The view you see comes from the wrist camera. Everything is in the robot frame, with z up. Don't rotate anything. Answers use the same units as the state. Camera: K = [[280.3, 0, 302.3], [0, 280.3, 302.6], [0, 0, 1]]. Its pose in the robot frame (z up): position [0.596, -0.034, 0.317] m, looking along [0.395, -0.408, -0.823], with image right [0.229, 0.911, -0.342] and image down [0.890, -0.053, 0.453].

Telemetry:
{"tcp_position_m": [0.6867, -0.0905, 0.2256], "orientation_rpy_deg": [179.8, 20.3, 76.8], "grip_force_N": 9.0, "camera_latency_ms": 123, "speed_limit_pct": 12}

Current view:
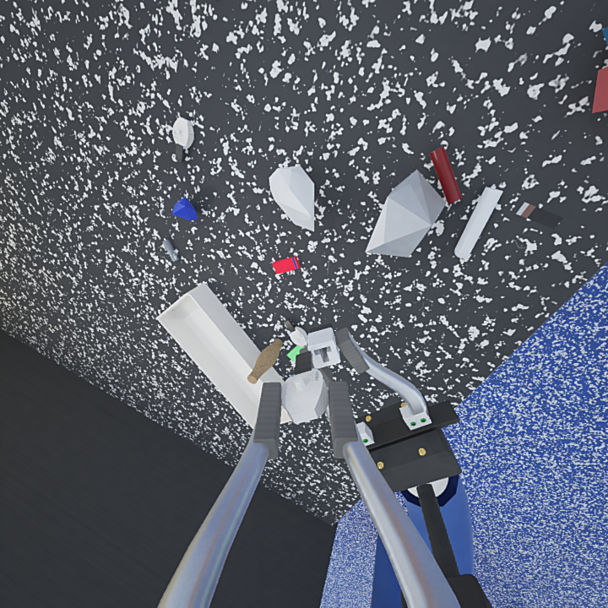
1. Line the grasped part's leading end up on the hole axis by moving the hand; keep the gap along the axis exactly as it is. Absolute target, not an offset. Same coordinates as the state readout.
[0.6881, -0.0805, 0.2222]
